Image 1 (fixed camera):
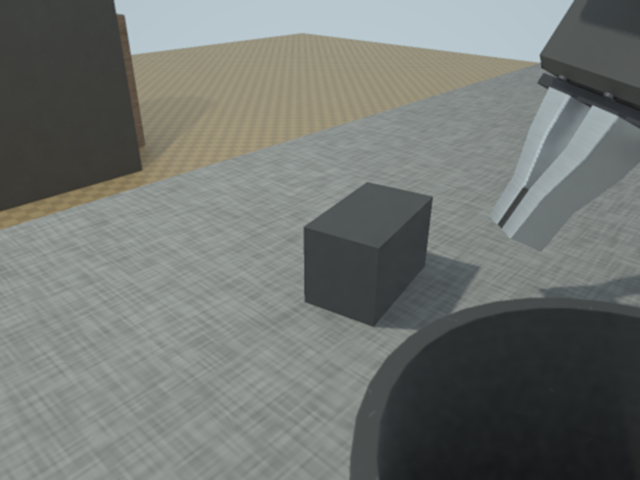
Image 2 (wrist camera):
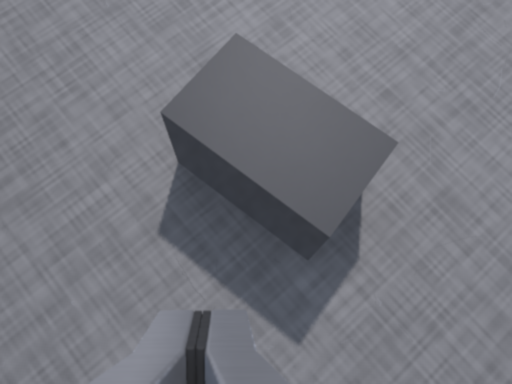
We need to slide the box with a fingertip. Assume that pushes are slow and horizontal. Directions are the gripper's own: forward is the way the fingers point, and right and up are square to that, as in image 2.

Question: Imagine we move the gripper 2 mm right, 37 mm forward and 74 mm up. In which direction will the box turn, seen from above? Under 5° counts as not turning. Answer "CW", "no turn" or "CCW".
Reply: CW

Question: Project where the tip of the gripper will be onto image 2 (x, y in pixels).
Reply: [214, 84]

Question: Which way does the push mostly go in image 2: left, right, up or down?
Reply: up

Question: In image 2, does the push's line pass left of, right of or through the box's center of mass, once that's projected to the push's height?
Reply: Left of it

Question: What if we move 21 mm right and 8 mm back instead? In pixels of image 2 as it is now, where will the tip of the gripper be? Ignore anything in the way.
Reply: [281, 354]

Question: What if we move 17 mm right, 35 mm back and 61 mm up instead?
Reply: [276, 118]
